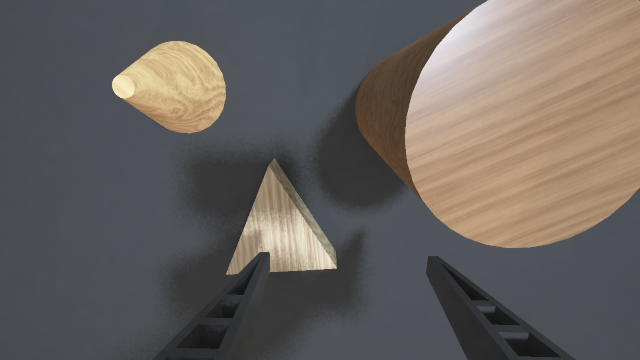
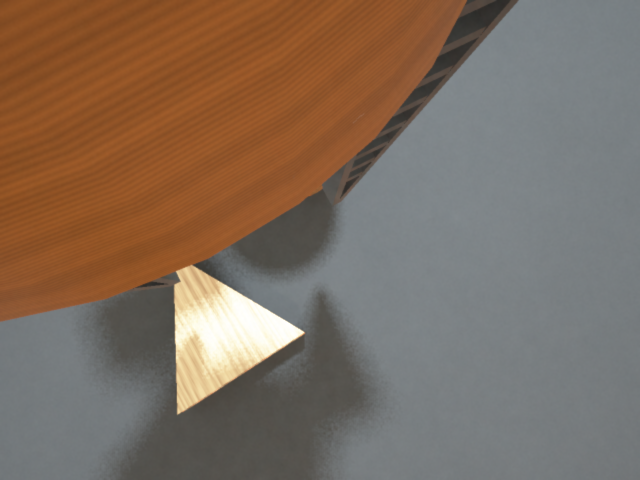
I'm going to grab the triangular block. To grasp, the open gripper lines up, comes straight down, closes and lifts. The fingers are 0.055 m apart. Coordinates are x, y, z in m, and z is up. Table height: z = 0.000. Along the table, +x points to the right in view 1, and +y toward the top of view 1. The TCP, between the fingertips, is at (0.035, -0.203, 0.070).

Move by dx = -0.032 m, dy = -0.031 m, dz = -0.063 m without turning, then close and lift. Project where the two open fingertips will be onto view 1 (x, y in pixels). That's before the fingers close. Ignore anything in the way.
(235, 250) and (330, 252)

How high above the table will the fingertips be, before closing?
0.007 m

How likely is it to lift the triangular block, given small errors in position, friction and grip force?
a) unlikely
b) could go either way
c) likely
a

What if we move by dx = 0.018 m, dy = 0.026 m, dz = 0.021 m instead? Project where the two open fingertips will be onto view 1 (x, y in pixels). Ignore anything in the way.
(321, 214) and (533, 219)

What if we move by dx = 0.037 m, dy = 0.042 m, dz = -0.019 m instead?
(372, 134) and (521, 137)

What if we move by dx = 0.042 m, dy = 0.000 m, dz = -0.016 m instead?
(380, 240) and (518, 243)

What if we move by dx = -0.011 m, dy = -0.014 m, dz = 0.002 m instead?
(238, 300) and (393, 303)

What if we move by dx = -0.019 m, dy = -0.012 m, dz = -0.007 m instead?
(223, 280) and (367, 283)

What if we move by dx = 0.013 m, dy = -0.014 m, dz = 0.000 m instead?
(306, 296) and (458, 300)

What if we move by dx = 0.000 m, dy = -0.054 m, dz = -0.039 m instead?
(287, 313) and (392, 316)
